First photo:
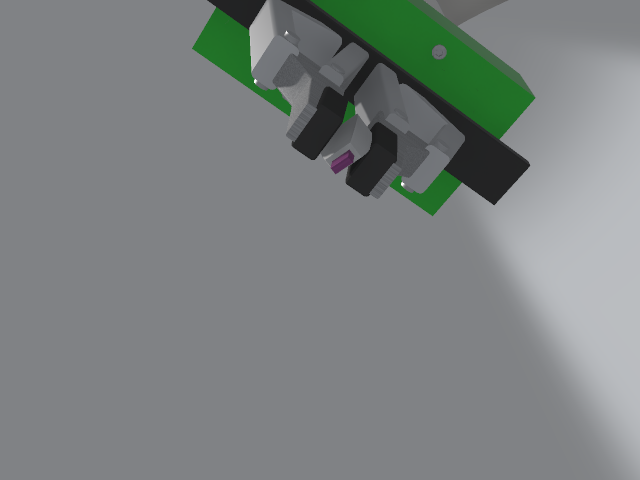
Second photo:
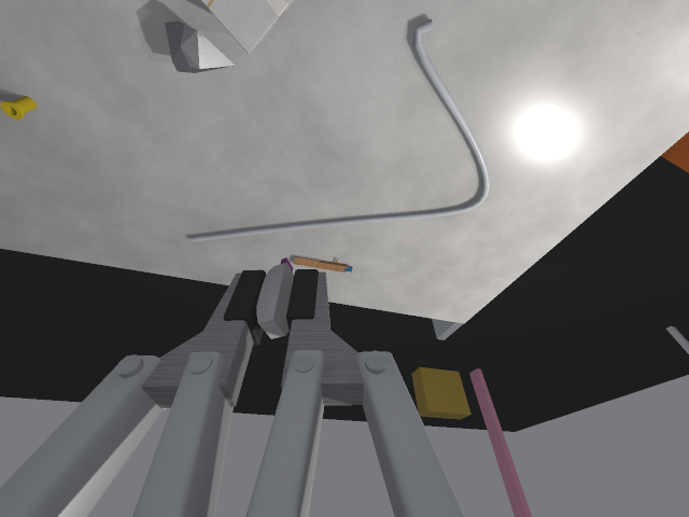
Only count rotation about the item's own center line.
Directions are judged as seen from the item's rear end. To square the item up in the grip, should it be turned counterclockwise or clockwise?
Clockwise
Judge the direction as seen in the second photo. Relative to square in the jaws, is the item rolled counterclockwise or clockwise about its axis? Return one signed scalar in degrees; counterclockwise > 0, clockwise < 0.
18
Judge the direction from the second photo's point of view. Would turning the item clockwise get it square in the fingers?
Yes
